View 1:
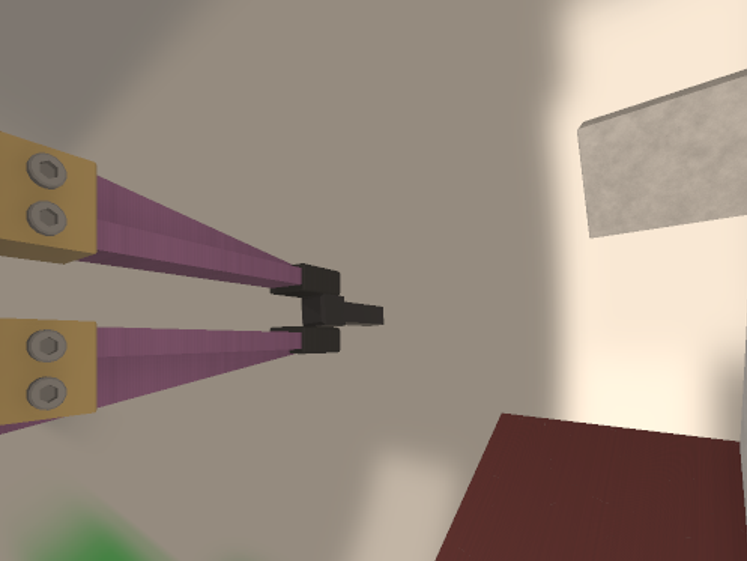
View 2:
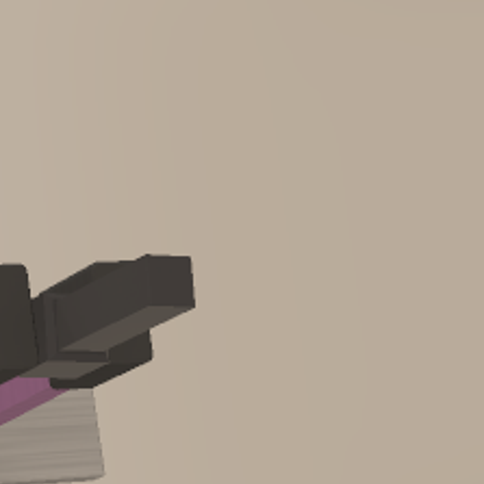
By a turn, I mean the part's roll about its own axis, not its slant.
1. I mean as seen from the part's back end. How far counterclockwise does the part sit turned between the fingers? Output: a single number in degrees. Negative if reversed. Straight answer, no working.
+4.2
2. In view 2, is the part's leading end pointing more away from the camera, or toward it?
Toward
